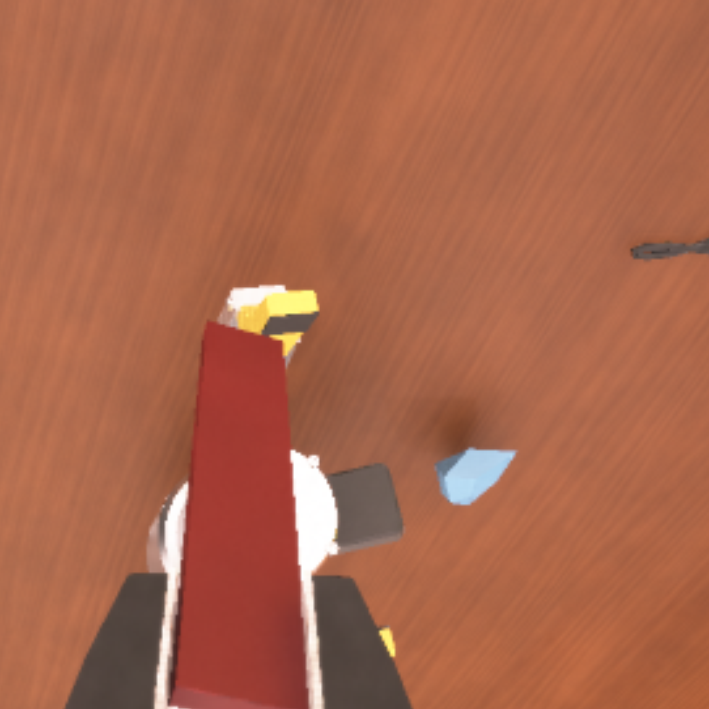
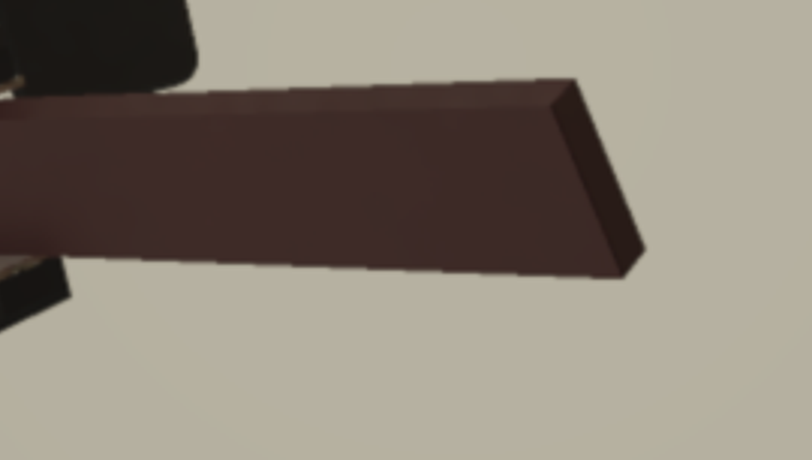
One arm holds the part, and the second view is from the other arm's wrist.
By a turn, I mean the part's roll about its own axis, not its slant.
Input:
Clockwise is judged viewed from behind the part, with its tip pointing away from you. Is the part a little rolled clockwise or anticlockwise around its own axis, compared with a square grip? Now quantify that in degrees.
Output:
16.4 degrees clockwise

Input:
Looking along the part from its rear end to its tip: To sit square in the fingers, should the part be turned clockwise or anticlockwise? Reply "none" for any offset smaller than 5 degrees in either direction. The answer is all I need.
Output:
Anticlockwise
